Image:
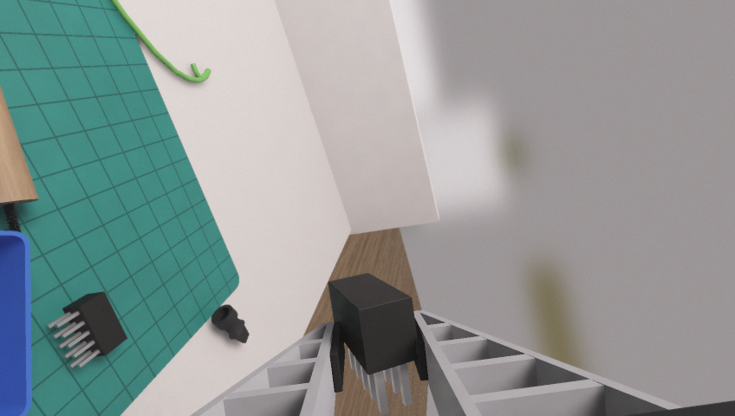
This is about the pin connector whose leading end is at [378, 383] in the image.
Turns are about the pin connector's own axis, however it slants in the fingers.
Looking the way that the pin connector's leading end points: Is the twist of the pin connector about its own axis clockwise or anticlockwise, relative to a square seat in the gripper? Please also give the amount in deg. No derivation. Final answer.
Anticlockwise, 17°

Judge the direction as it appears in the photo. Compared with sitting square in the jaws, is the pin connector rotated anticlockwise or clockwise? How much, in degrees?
Anticlockwise, 17°

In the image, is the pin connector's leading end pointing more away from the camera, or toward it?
Away

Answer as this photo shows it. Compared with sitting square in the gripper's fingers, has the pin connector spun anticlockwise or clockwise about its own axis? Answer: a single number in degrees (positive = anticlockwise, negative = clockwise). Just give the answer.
17
